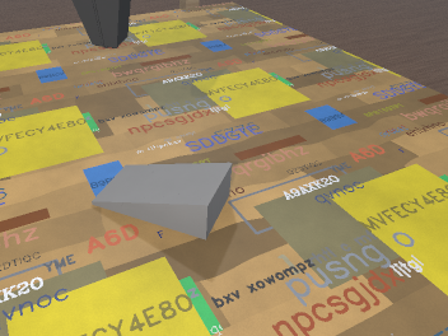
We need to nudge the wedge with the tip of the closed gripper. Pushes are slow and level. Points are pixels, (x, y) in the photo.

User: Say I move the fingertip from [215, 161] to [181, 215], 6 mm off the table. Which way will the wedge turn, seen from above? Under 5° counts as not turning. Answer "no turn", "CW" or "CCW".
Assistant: CW

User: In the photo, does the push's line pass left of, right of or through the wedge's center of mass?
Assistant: Right of it

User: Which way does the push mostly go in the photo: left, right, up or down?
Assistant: down
